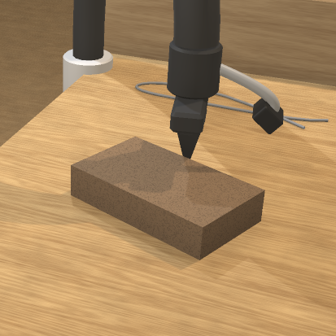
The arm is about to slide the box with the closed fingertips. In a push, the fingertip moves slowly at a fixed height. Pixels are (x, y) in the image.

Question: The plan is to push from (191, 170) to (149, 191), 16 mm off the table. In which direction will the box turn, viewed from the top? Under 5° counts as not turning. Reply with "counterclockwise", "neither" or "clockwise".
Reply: counterclockwise
